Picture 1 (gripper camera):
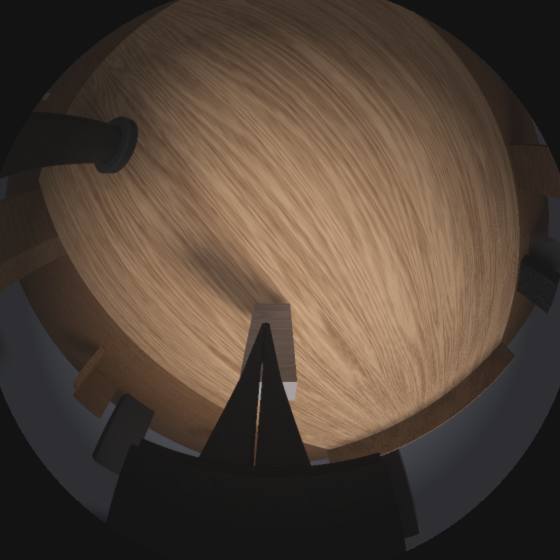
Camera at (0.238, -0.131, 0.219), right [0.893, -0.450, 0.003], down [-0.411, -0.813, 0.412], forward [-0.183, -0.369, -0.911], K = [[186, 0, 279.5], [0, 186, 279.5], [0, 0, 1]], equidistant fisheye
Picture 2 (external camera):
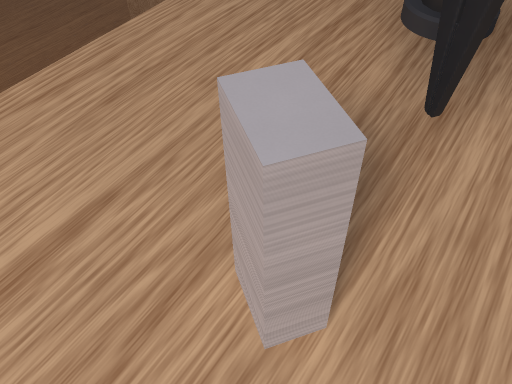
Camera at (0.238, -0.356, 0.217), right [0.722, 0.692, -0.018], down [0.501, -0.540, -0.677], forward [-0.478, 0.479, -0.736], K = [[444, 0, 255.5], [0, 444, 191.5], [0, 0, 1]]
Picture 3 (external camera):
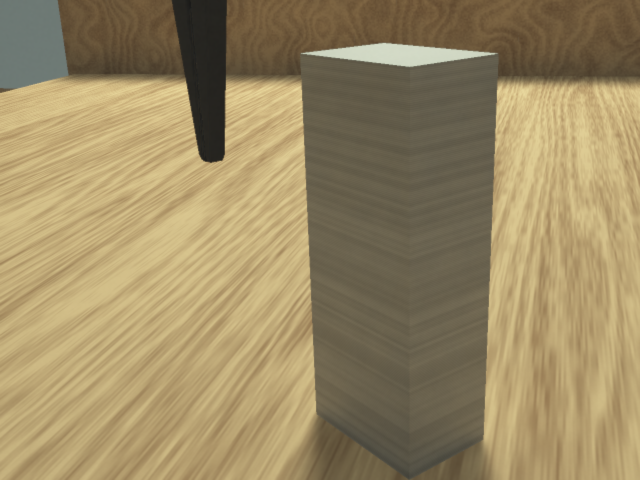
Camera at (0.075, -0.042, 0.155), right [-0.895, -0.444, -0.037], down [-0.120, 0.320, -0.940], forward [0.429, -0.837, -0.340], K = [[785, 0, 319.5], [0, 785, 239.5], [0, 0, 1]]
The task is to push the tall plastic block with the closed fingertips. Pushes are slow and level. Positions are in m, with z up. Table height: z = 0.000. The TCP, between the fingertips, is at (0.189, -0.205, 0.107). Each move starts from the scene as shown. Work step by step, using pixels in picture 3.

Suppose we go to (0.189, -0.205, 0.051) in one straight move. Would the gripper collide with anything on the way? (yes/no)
Path of the gripper's tip: (212, 160) to (229, 354)
Height above the table: 0.107 m to 0.051 m
Nothing is in the way.
Answer: no

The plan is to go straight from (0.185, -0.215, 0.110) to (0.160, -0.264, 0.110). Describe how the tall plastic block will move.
Center of mass: (396, 256)
Path: (243, 141) to (399, 112)
The push is 0.110 m up, and the edge of the base is 0.017 m past the center of mass.
Tipping takes table friction over about 0.2, and most tables have more.
Answer: It starts to tip over.
